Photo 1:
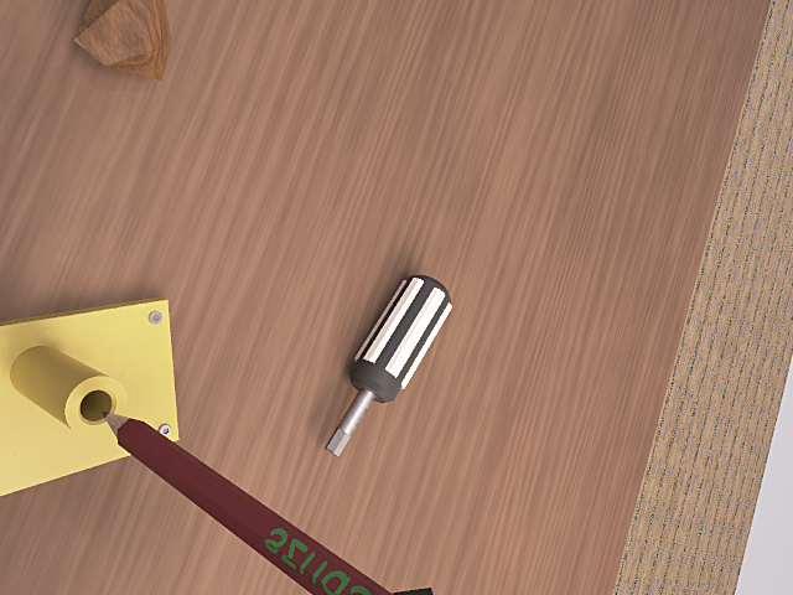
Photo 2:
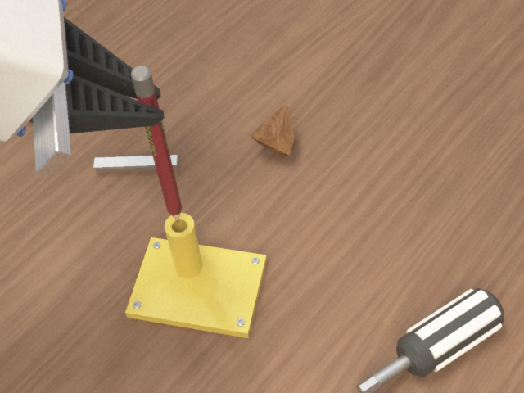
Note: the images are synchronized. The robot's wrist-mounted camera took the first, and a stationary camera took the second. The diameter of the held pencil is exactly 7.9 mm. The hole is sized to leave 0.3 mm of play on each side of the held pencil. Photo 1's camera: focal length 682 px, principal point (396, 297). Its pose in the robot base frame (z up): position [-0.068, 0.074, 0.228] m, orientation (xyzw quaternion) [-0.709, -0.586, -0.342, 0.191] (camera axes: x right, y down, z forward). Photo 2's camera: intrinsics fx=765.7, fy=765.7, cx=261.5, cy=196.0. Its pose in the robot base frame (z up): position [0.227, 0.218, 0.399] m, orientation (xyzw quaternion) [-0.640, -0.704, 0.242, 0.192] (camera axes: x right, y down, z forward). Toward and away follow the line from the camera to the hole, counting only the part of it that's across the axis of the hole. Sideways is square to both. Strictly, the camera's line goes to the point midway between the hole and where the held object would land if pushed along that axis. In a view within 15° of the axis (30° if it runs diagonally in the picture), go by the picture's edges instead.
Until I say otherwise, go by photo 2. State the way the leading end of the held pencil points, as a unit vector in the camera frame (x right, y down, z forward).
[0.02, 0.48, 0.87]

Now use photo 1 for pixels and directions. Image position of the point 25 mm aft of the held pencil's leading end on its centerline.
(152, 448)

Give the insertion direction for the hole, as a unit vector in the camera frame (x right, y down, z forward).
[-0.71, -0.13, 0.69]

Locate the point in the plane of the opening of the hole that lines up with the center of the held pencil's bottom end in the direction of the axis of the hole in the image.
(97, 408)

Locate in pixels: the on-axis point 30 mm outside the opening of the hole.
(149, 437)

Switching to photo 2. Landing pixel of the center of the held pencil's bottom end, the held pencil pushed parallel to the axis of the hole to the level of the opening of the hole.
(178, 225)

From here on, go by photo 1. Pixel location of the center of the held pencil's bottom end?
(103, 412)

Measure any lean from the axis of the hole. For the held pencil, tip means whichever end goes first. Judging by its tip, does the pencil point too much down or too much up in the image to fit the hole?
up

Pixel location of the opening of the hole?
(97, 406)

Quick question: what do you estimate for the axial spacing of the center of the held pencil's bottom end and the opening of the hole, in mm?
4.0

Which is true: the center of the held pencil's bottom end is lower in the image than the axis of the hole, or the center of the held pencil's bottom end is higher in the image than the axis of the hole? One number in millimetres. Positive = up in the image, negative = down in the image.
-0.5

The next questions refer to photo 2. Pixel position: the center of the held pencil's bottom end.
(177, 221)

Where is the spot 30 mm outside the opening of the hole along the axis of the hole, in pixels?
(172, 192)

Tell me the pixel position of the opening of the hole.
(179, 225)

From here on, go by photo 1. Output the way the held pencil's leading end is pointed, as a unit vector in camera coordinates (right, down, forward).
[-0.74, -0.23, 0.63]

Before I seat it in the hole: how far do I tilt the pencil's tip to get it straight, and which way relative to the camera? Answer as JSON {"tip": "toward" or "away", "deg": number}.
{"tip": "away", "deg": 6}

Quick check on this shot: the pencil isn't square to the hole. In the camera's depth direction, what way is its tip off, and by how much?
Toward the camera, 6°

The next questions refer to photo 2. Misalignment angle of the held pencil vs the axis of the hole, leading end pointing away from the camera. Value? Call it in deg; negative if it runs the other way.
7

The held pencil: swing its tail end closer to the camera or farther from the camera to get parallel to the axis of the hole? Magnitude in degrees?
7° farther
